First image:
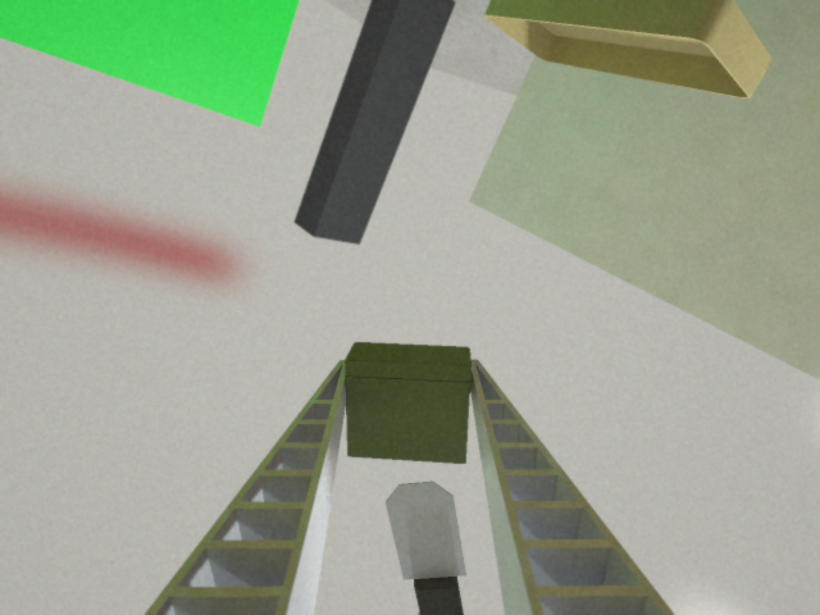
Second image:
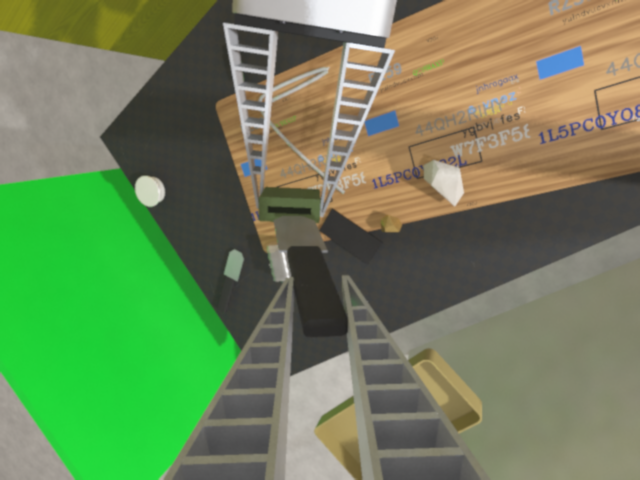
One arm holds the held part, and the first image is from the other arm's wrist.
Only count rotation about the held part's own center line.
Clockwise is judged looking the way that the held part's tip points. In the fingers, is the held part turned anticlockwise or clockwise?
clockwise
